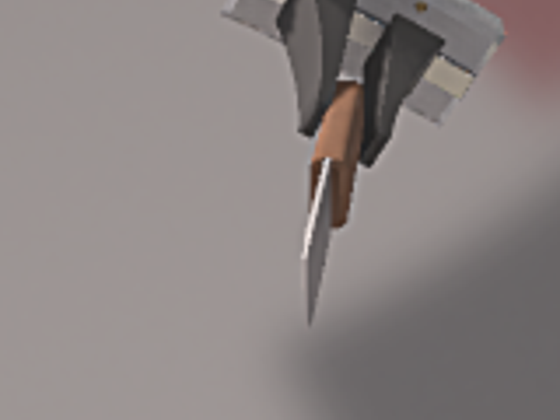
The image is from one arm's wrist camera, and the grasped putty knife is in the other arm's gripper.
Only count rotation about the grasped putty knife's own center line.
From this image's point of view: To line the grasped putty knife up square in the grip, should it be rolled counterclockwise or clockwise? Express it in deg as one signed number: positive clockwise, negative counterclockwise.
29
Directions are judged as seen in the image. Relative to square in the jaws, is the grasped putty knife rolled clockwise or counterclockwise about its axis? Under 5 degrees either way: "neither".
Counterclockwise
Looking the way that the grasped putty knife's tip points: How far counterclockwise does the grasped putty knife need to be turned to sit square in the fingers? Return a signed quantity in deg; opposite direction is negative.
29
